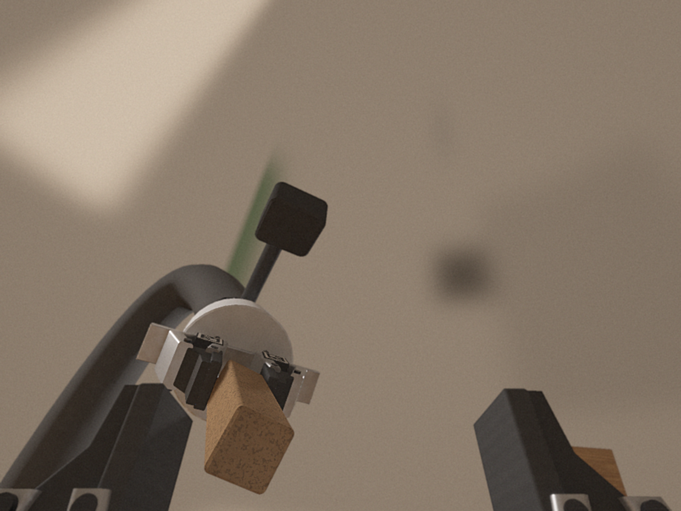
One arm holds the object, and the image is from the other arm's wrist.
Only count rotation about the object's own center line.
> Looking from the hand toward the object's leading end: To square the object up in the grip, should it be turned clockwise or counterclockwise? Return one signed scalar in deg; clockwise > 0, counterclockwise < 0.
+11
